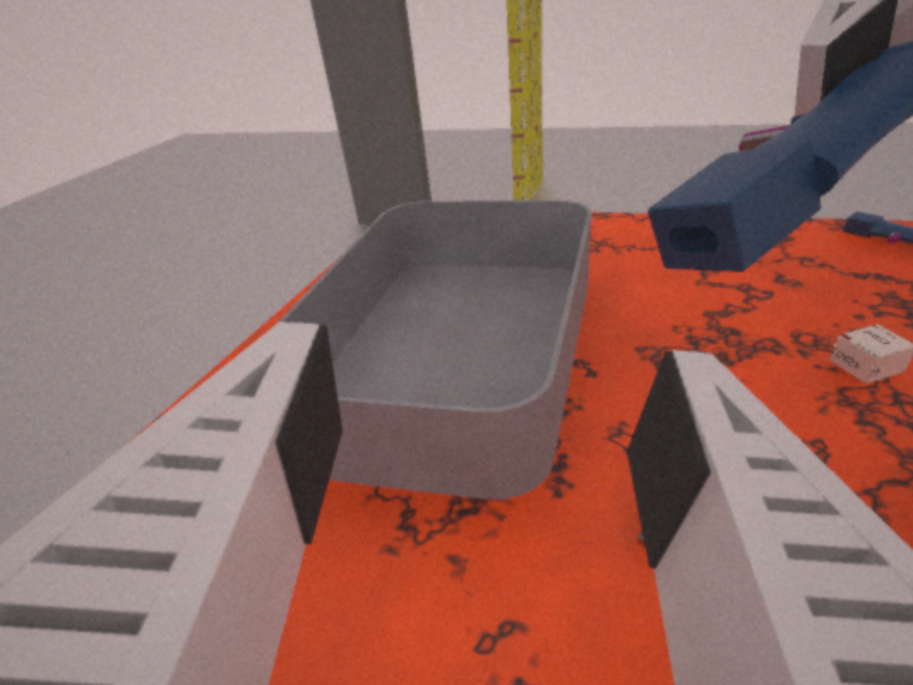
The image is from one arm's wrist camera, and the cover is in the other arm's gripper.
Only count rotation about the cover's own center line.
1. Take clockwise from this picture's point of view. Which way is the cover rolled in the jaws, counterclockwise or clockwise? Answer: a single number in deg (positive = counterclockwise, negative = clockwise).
17.4

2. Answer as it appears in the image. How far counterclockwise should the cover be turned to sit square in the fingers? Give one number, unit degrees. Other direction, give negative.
-17.4

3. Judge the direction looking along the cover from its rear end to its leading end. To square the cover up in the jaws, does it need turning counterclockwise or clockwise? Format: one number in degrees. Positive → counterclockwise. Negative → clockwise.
17.4

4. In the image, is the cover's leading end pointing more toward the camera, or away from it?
Toward

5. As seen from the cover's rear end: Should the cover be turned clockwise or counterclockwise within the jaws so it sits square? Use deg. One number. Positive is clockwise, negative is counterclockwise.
-17.4
